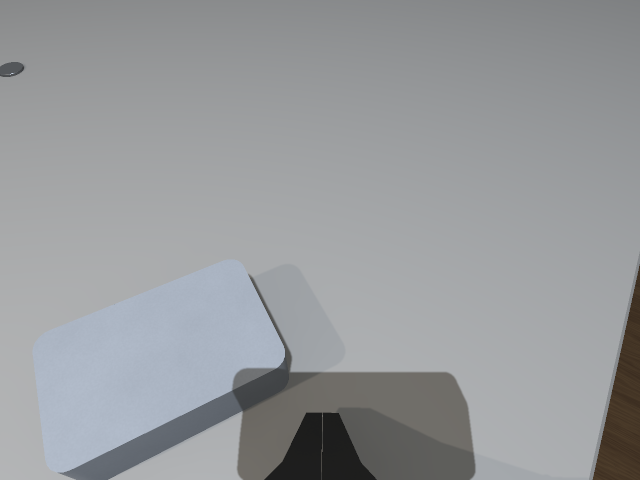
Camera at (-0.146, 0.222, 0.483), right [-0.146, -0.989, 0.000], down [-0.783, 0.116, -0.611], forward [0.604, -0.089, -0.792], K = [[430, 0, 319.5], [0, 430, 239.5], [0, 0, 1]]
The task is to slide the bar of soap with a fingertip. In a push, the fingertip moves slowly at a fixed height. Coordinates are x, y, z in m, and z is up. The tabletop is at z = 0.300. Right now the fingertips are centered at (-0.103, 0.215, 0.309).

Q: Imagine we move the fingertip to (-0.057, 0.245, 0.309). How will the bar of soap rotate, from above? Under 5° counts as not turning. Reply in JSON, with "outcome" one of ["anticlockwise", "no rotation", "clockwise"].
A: {"outcome": "anticlockwise"}

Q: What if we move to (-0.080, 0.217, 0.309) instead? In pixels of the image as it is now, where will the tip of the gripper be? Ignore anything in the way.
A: (309, 369)
